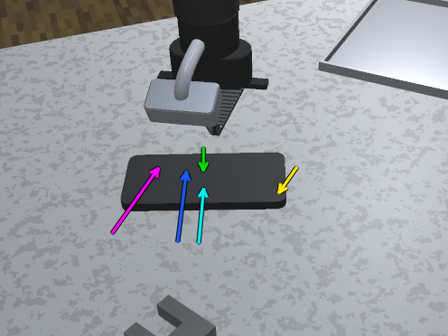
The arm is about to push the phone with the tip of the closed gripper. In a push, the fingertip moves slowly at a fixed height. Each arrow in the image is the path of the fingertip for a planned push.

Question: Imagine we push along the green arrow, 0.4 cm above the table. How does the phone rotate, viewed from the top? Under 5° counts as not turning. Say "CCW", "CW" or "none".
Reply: none
